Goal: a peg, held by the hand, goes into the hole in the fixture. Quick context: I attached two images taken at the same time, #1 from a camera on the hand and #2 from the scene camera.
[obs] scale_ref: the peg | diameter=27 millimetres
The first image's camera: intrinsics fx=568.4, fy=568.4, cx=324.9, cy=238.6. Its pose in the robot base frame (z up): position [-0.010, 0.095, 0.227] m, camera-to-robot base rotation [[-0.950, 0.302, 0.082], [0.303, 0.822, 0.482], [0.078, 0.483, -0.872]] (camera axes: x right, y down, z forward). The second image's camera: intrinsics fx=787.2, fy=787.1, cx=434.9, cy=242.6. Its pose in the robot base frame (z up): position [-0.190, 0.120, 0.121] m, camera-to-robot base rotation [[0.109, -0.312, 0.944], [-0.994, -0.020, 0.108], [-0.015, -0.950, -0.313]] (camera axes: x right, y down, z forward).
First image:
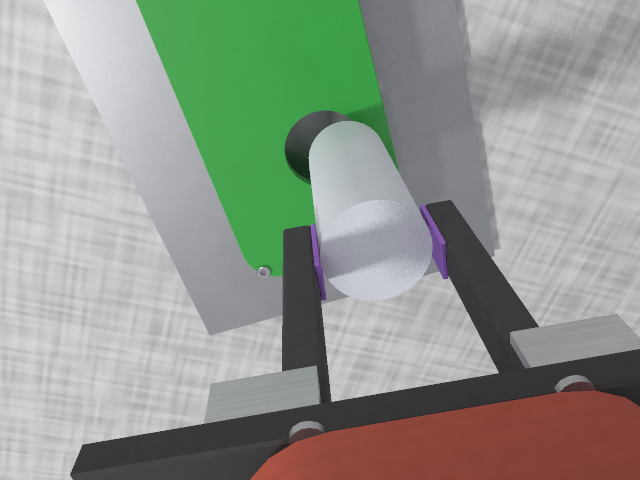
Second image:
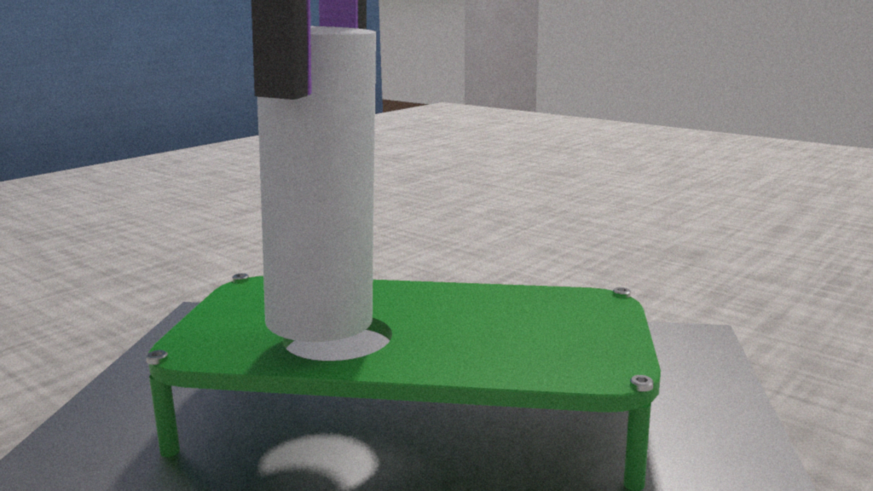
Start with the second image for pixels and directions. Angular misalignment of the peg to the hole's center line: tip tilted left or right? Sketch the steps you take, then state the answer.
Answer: Tip at (319, 318)
50 mm back along its center line: (317, 123)
If it were straight, that would be at (306, 123)
The difference has a component of 10.8 px right
At about 4.3 px/mm, that's 10.8 / 4.3 = 2.5 mm
Its tail end leans asin(2.5 / 50) = 3° that way, so its tip points left
Answer: left
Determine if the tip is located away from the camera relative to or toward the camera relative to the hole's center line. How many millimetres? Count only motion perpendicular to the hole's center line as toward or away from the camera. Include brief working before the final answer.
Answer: The second image: tip at (319, 318), hole at (337, 335)
The first image: tip at (347, 158), hole at (324, 149)
Let g be the gap along the axis, d the offset away from the second image's camera, and s the offset to the right in the second image
s ≈ -4.5 mm
In the second image it looks 4.7 mm out along the axis: 0.91 g + 0.42 d = 4.7
In the first image it looks 7.0 mm across the axis (right is positive): -0.93 d - 0.36 s = 7.0
Solving: g = 7.8 mm, d = -5.8 mm
Answer: 5.8 mm toward
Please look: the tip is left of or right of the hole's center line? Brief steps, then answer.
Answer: Tip at (319, 318), hole at (337, 335)
Gap along the axis ≈ 7.8 mm
Pushed straight in, it lands at (321, 346)
Its miss has a component of 17.4 px left
Scale that way ≈ 3.85 px/mm
Offset = 17.4 / 3.85 = 4.5 mm
Answer: left
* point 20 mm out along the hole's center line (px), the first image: (329, 170)
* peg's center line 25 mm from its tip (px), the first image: (355, 184)
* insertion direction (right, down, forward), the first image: [-0.08, -0.48, 0.87]
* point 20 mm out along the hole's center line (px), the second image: (333, 265)
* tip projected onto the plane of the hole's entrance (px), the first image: (344, 151)
